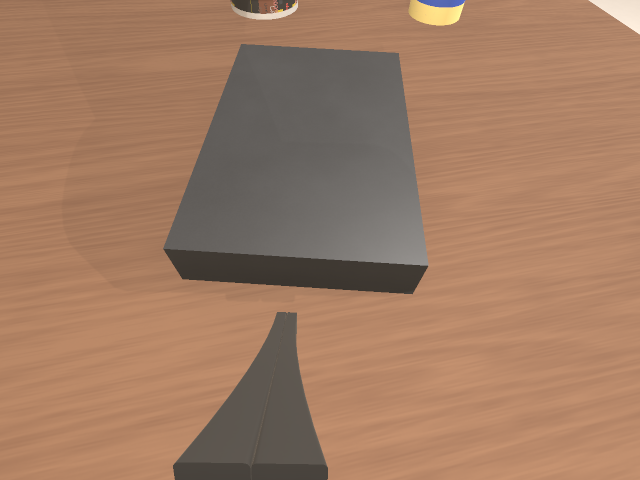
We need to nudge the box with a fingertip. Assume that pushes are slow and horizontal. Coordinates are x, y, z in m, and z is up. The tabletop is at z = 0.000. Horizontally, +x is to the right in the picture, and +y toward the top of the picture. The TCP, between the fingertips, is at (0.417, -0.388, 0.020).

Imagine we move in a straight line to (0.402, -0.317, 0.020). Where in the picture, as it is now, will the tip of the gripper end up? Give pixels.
(266, 187)

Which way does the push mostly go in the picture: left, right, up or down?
up

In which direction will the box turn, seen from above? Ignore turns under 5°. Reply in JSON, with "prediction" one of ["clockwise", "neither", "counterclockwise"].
{"prediction": "clockwise"}
